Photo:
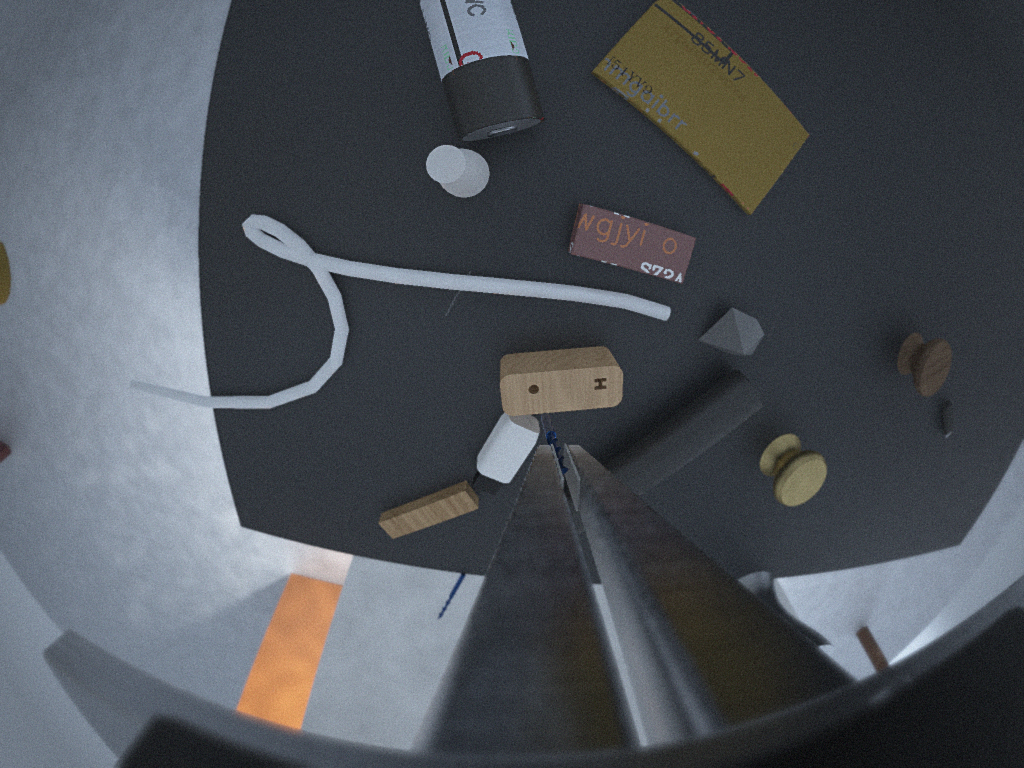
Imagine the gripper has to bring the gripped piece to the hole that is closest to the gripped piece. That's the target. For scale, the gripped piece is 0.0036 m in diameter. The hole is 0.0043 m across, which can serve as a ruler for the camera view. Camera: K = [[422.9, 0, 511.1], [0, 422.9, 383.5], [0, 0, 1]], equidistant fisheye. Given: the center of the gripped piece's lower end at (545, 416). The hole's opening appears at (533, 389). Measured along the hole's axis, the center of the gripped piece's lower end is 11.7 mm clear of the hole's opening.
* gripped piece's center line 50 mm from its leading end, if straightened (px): (559, 500)
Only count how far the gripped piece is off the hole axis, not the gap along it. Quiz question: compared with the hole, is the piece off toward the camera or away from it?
Away from it
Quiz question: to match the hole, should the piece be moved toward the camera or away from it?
Toward it
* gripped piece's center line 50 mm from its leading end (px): (558, 459)
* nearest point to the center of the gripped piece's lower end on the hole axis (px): (535, 403)
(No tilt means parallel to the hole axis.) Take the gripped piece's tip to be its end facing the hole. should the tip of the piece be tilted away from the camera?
no
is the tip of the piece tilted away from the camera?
yes
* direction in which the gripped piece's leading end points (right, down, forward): [0.00, -0.17, 0.99]
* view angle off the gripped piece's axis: 15 deg
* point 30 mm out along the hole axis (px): (539, 427)
